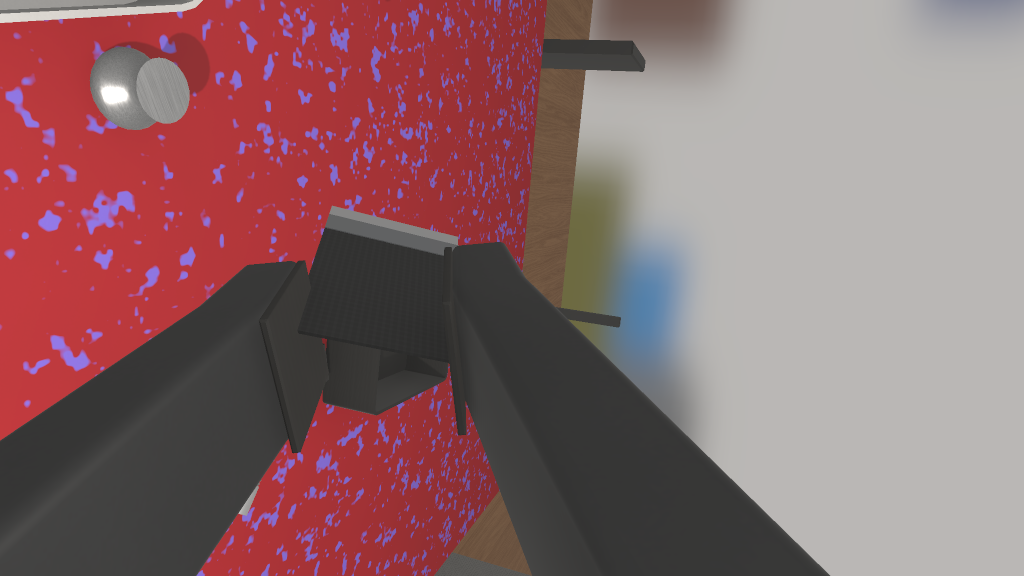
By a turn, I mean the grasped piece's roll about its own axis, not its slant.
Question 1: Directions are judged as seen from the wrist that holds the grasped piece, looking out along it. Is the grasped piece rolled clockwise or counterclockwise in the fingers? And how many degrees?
clockwise, 21.5°
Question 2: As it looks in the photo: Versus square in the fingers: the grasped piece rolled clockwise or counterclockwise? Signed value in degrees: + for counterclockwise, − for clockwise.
-21.5
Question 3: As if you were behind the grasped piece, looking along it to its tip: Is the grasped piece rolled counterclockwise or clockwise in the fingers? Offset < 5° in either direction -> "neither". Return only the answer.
clockwise
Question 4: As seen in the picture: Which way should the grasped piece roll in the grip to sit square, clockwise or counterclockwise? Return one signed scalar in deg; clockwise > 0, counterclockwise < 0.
-21.5
